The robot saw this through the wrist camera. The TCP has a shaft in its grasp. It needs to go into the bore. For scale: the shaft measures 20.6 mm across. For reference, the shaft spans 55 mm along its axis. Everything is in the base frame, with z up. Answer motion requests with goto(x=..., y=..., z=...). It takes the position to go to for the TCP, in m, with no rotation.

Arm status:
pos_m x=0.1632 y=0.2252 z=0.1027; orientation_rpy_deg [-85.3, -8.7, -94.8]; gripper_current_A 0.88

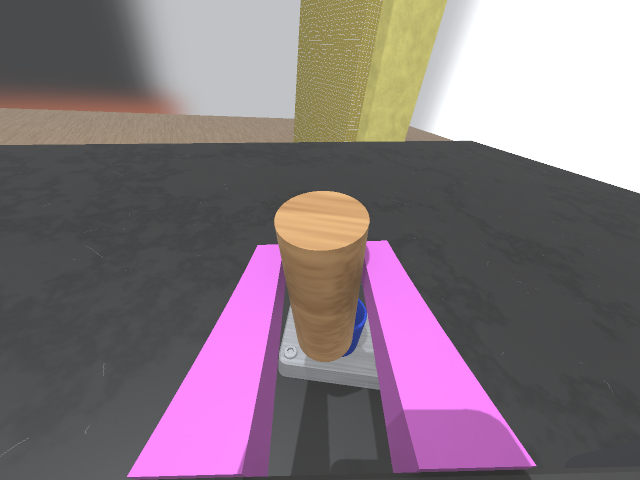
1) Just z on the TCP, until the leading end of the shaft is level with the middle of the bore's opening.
goto(x=0.1632, y=0.2252, z=0.0887)
